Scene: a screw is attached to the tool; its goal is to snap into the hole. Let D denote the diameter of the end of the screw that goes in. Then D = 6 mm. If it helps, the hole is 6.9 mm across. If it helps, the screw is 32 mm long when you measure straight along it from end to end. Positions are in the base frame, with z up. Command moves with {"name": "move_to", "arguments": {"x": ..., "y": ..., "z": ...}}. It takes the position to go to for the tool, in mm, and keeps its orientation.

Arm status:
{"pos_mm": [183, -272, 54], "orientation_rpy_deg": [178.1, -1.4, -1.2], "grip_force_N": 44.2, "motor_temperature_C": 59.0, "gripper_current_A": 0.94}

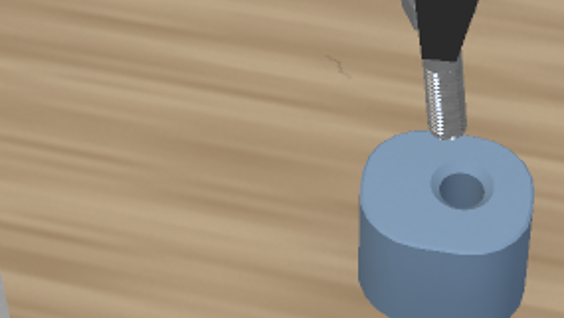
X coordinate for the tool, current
183
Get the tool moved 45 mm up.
{"name": "move_to", "arguments": {"x": 183, "y": -272, "z": 99}}
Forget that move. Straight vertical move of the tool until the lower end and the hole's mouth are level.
{"name": "move_to", "arguments": {"x": 183, "y": -272, "z": 46}}
